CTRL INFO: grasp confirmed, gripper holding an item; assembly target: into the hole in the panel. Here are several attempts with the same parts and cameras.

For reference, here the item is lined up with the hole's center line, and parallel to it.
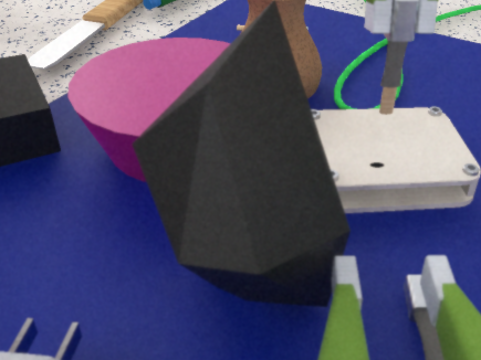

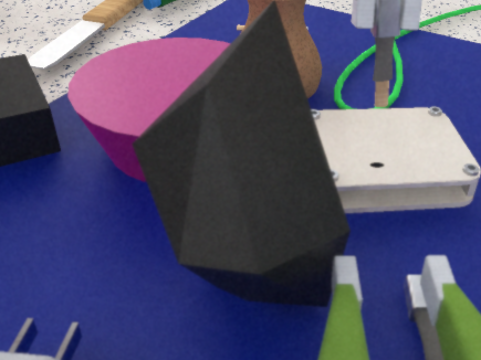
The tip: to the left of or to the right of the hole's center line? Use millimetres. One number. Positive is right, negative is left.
-2.2
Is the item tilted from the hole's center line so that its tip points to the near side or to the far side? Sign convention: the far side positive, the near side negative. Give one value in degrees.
3.0
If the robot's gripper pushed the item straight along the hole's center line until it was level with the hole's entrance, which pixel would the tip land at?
x=373, y=154
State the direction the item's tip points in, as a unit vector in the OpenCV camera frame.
[0.03, 0.78, 0.62]

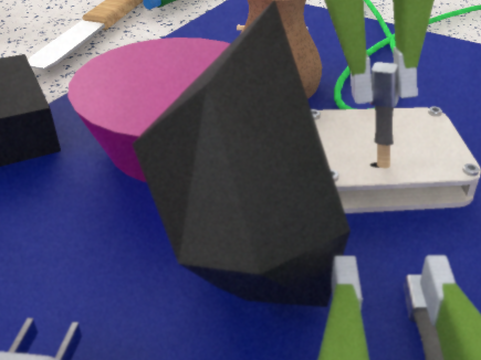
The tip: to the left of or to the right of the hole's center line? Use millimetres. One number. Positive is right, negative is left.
2.6
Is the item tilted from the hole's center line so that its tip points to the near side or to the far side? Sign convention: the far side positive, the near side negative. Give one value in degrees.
3.0
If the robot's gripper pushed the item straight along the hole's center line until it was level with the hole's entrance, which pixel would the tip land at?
x=383, y=167
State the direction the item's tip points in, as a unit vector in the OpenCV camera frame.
[0.07, 0.78, 0.62]
